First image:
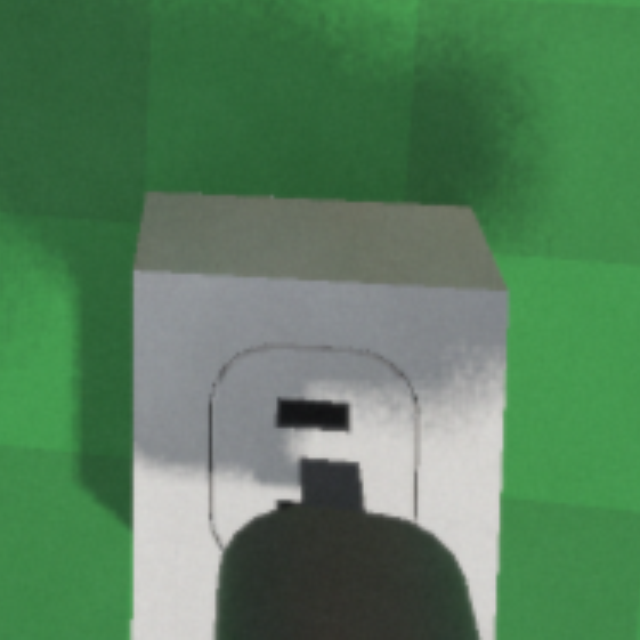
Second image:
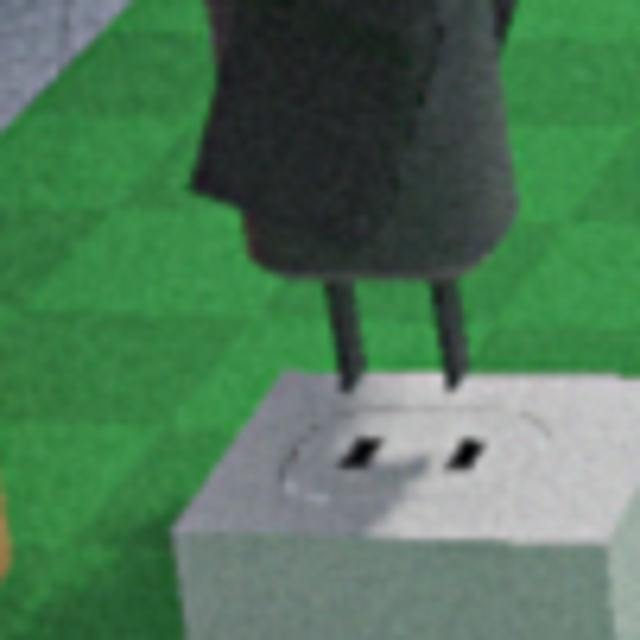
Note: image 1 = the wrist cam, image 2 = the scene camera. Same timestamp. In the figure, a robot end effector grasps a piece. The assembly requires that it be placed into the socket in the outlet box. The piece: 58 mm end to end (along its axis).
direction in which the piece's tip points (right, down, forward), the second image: [0.12, 0.92, 0.37]
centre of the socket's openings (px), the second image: (413, 453)
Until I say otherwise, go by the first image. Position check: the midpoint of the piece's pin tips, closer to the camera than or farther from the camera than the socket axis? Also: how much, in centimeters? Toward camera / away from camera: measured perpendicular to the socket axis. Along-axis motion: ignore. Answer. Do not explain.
0.01 cm closer
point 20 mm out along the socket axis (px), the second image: (395, 297)
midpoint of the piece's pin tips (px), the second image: (406, 381)
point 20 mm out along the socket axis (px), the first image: (326, 602)
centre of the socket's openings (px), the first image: (312, 466)
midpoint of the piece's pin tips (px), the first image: (327, 519)
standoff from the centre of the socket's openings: 0.87 cm
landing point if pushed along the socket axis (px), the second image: (414, 449)
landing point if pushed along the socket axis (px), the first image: (321, 465)
